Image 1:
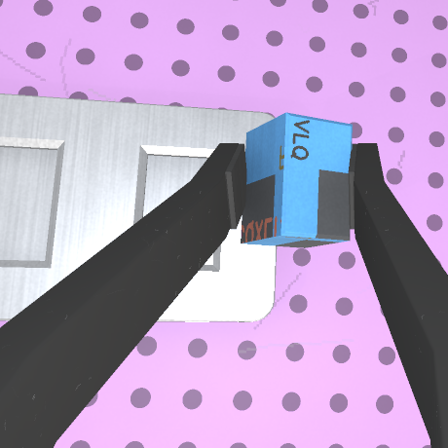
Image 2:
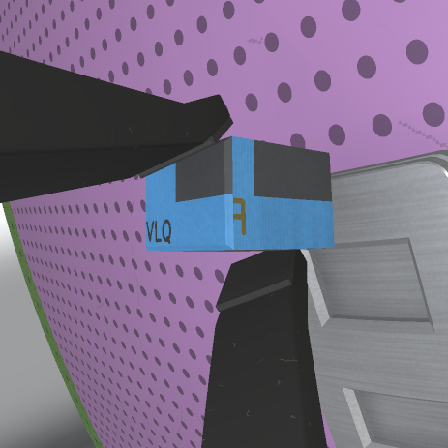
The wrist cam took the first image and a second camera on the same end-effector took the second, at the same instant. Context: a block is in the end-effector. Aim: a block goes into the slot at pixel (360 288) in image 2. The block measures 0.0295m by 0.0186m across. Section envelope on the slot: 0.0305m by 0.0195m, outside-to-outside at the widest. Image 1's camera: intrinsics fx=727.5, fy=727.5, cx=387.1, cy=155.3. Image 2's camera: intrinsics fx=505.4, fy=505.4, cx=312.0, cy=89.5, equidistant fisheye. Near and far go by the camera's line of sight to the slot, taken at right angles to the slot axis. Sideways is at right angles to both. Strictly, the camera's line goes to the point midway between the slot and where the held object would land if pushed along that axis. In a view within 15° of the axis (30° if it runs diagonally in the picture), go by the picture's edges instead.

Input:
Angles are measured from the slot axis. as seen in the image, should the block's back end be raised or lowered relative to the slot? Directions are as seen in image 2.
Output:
it should be lowered.

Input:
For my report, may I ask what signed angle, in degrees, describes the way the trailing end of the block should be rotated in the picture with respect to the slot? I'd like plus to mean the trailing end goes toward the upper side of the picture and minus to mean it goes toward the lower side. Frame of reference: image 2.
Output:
-19°

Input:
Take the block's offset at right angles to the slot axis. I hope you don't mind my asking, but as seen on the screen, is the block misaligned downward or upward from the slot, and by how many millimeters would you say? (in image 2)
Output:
Upward, 24.6 mm
